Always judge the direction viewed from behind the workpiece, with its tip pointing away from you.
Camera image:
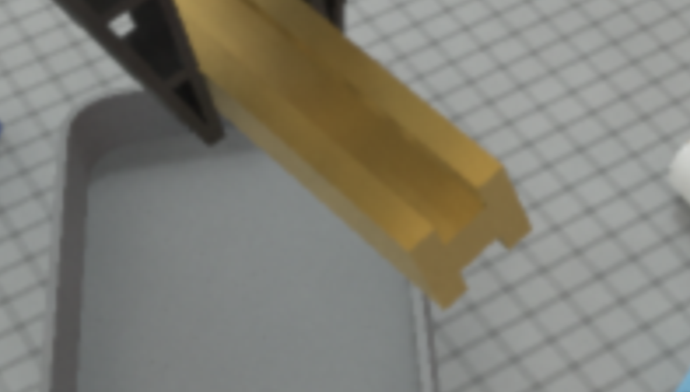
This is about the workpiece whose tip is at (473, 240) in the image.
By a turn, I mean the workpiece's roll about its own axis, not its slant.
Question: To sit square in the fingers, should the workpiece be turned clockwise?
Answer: no

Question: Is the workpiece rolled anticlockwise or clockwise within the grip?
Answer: clockwise

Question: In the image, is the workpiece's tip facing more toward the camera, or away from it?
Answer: toward
